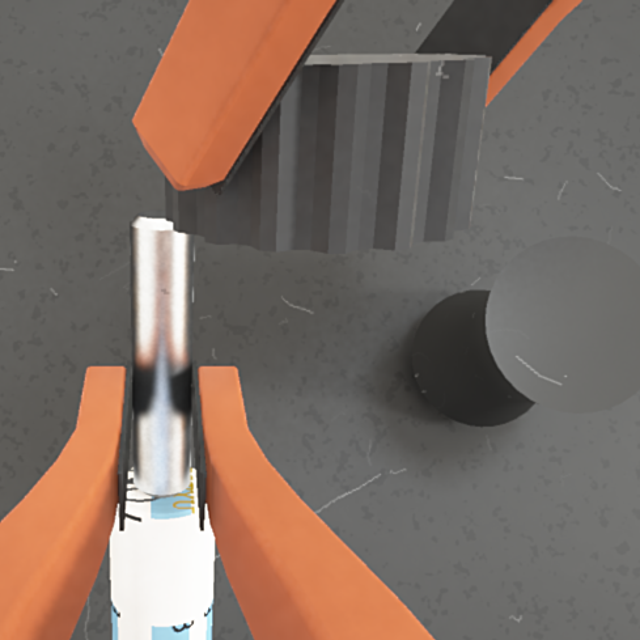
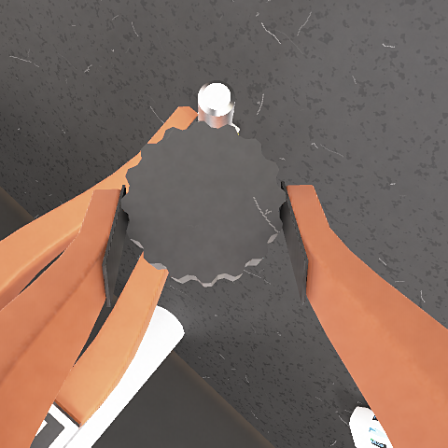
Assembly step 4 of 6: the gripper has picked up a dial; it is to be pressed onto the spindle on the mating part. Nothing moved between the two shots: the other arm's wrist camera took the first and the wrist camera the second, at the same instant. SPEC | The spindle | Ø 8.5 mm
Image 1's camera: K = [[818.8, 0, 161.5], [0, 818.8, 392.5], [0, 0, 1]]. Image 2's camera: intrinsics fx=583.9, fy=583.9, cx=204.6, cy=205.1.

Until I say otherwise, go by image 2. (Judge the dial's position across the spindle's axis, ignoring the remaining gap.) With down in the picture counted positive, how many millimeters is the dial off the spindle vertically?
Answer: 27.2 mm

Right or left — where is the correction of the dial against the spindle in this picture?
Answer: Right

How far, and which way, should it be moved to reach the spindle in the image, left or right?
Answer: 2.7 mm right
